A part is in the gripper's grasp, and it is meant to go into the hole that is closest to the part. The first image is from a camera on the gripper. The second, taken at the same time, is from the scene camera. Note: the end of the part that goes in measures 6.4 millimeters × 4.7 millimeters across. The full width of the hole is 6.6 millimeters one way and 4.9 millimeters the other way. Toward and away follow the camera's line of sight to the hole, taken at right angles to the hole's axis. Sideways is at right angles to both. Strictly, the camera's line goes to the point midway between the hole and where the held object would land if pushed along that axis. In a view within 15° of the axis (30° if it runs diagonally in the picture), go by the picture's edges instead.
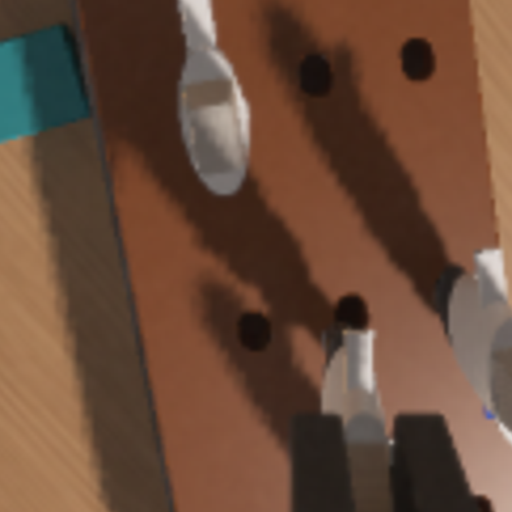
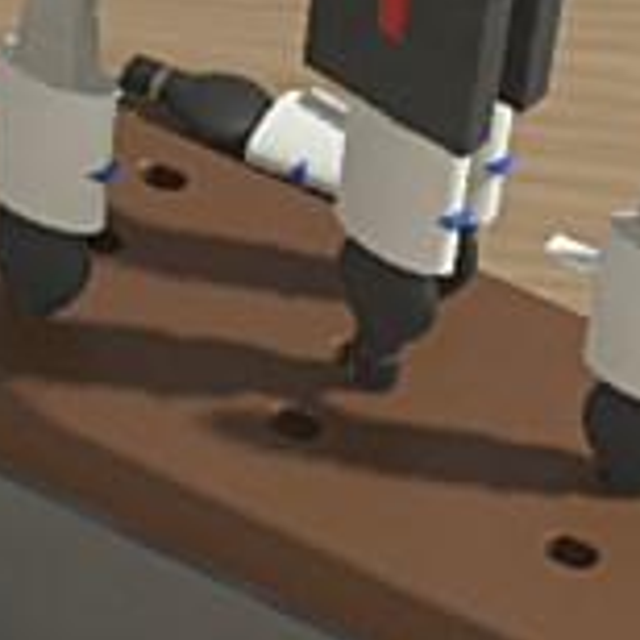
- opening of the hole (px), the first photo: (351, 314)
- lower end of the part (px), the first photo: (338, 340)
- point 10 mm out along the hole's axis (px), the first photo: (361, 334)
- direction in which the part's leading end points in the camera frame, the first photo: [0.00, -0.21, 0.98]
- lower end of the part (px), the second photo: (373, 377)
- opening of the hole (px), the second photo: (357, 355)
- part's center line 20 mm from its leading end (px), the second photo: (390, 259)
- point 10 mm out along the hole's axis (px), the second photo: (366, 293)
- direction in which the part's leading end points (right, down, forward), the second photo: [-0.05, 0.75, 0.66]
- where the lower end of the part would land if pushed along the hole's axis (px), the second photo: (373, 378)
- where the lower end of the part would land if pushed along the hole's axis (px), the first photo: (338, 340)
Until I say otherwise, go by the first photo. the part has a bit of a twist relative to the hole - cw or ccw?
cw
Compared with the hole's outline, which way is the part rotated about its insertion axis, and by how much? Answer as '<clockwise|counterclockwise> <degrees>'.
clockwise 9
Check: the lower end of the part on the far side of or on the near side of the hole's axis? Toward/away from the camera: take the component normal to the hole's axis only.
far side
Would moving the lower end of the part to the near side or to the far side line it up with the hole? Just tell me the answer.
near side
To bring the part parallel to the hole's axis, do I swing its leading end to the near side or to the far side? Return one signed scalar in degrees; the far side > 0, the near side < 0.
0
